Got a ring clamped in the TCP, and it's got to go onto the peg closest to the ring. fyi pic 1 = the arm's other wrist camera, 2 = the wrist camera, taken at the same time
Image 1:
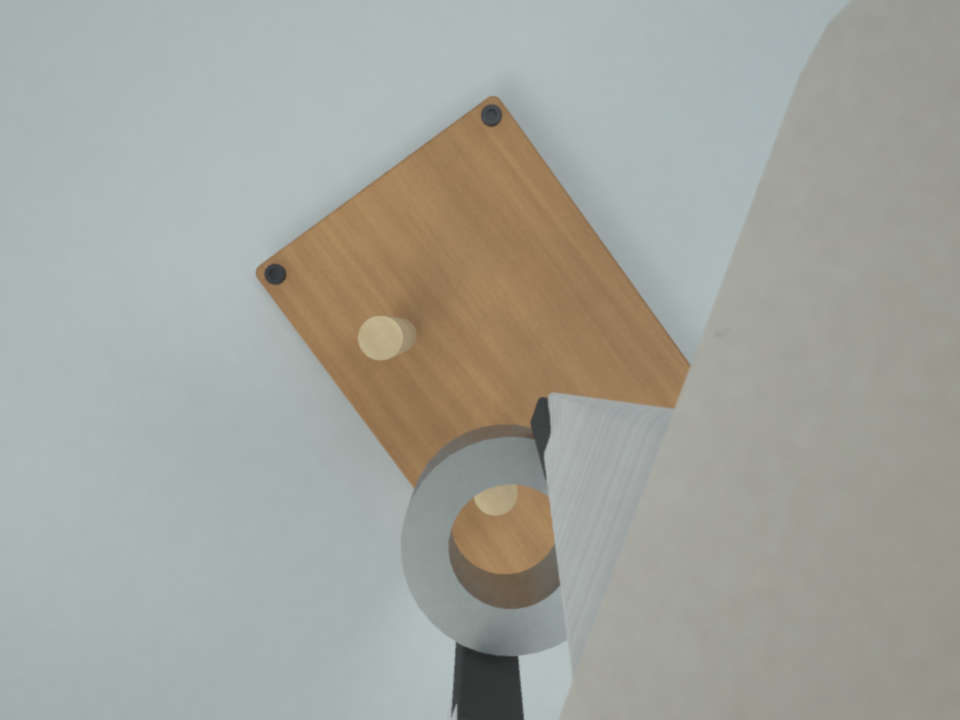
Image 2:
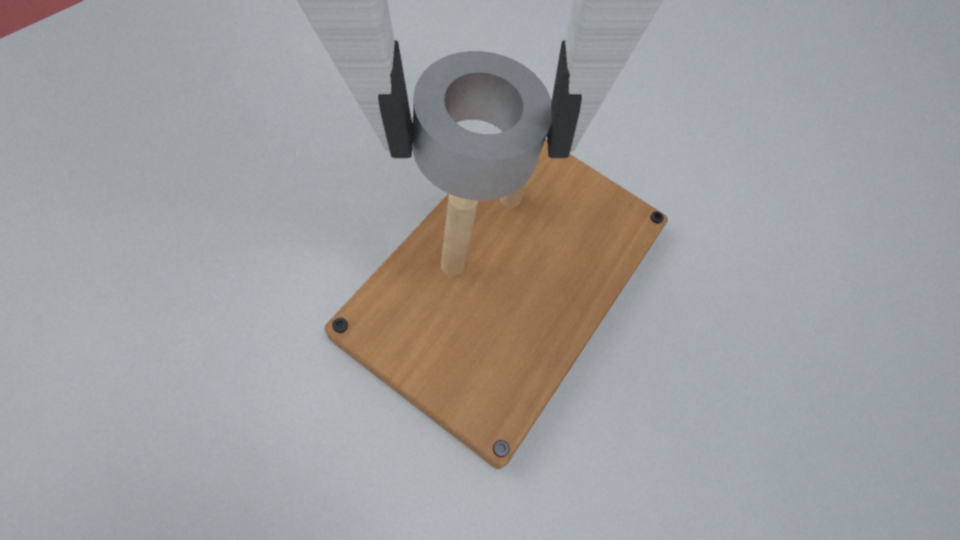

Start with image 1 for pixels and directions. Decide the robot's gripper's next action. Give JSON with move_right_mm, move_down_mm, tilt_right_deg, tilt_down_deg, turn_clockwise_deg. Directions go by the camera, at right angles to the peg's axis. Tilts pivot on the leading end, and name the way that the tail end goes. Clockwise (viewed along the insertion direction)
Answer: {"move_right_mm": -0.7, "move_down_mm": 1.0, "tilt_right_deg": 0, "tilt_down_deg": 1, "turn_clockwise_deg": 0}
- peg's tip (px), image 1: (495, 493)
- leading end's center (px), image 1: (505, 520)
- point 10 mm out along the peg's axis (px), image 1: (497, 503)
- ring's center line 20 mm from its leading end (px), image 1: (511, 546)
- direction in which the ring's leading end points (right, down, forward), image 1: [-0.02, -0.03, 1.00]
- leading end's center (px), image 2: (475, 147)
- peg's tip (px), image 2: (463, 197)
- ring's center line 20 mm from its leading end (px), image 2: (484, 102)
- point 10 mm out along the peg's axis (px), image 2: (466, 181)
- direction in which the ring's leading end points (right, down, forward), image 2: [-0.13, 0.43, 0.89]
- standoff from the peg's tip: 29.1 mm
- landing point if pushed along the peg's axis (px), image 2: (466, 198)
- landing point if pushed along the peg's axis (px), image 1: (498, 489)
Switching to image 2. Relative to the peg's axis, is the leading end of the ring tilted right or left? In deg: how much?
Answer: left, 1 deg
